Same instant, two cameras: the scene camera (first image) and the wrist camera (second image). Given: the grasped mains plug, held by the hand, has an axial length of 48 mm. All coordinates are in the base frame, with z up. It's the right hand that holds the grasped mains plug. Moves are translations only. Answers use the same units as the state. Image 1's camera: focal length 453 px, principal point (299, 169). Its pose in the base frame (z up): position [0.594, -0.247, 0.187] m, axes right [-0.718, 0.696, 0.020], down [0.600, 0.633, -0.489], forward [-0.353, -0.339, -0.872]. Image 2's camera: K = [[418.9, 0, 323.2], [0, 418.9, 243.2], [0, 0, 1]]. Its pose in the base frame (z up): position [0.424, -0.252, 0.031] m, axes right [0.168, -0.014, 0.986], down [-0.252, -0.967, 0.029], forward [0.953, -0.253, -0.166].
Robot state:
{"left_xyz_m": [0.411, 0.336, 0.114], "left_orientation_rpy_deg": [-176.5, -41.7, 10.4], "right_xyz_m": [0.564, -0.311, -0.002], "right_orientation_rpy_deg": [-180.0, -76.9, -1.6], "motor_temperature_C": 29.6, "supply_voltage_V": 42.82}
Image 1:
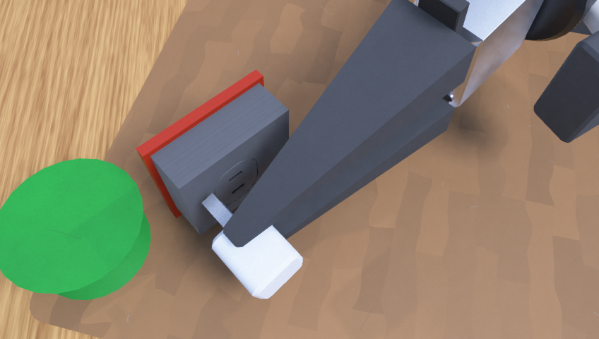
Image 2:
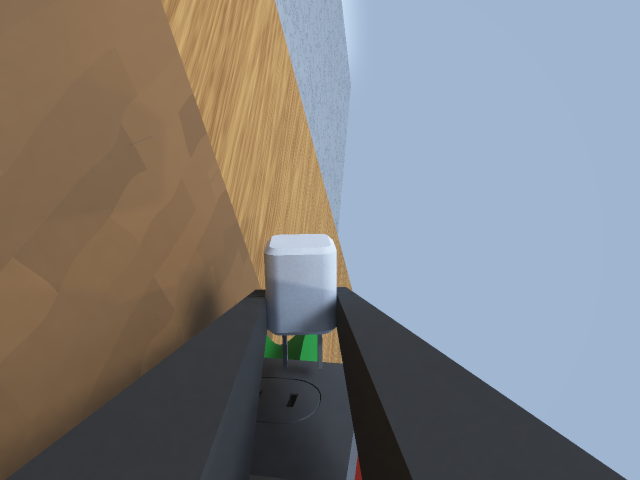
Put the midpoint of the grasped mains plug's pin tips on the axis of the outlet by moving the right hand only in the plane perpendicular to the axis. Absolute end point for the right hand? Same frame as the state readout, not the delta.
[0.548, -0.311, -0.009]
